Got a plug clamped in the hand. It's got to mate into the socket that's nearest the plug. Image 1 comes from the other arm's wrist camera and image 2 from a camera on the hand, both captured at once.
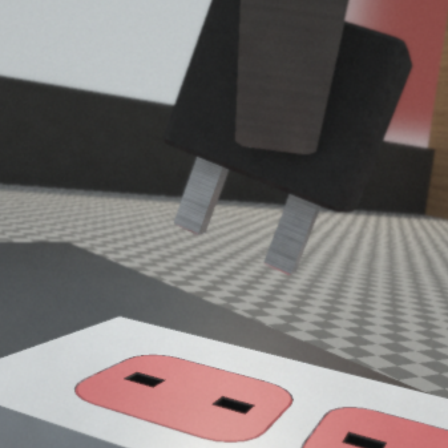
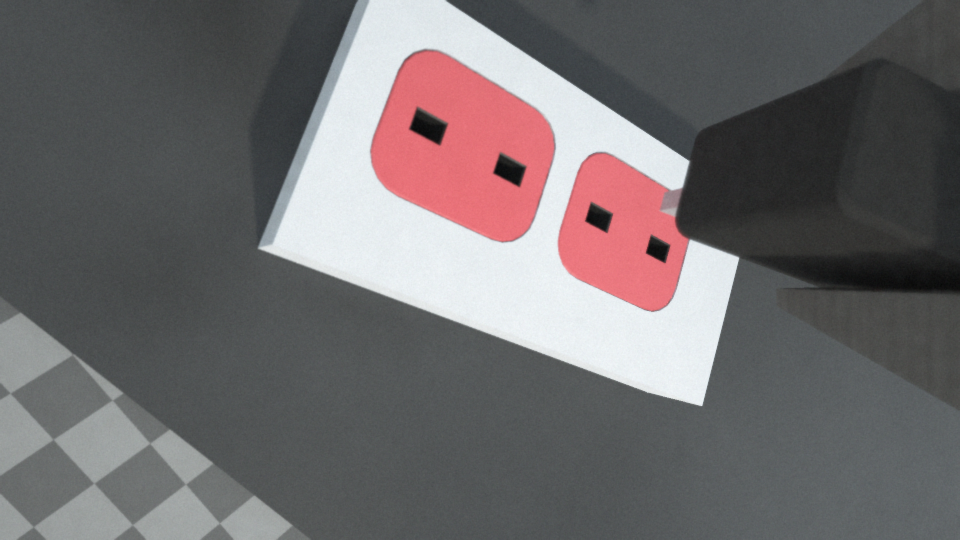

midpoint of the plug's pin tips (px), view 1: (232, 249)
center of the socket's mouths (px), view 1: (187, 391)
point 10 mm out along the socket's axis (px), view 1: (193, 347)
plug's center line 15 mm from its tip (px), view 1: (257, 183)
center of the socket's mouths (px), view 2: (629, 233)
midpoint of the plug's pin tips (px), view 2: (717, 223)
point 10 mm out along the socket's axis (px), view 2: (658, 231)
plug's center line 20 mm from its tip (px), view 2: (792, 212)
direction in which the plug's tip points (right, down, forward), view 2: [-0.26, 0.02, 0.97]
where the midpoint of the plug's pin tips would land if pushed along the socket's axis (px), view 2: (612, 232)
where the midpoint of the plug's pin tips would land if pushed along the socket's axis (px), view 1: (214, 395)

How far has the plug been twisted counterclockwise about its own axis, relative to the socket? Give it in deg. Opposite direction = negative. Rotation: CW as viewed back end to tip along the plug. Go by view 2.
3

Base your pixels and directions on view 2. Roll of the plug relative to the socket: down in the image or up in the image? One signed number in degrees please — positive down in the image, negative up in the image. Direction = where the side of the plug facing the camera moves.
3

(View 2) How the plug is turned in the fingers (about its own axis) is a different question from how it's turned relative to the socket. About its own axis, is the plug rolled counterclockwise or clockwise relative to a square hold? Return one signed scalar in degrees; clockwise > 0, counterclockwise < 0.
17

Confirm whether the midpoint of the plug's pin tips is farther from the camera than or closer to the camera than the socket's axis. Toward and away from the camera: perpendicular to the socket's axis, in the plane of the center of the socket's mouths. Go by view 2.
closer

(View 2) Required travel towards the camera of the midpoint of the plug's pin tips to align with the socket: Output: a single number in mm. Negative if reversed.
-6

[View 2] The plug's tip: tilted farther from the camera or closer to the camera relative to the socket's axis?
farther

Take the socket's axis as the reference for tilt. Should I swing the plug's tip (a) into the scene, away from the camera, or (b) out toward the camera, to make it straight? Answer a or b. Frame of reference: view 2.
b

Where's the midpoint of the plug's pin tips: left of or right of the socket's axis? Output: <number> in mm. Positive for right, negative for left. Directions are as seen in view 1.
6

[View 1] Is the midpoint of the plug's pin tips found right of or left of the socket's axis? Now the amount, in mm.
6 mm right
